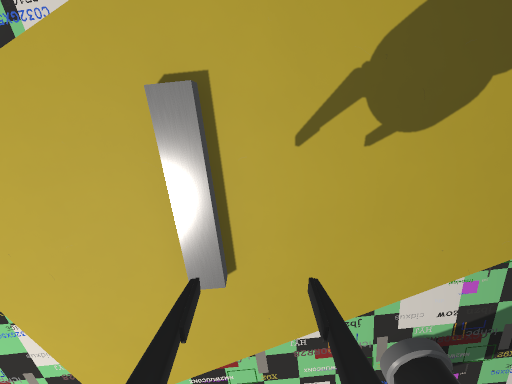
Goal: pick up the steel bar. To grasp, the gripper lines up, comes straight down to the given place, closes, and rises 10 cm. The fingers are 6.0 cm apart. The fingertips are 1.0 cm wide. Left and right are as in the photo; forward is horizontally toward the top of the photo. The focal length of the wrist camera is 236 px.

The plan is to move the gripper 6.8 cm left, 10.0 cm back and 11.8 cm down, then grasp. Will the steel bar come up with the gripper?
No.

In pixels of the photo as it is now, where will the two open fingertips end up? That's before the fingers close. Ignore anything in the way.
(170, 283) and (221, 283)

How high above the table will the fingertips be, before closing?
1.5 cm

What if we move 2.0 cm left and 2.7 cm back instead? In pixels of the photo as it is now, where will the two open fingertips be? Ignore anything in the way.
(169, 321) and (270, 321)
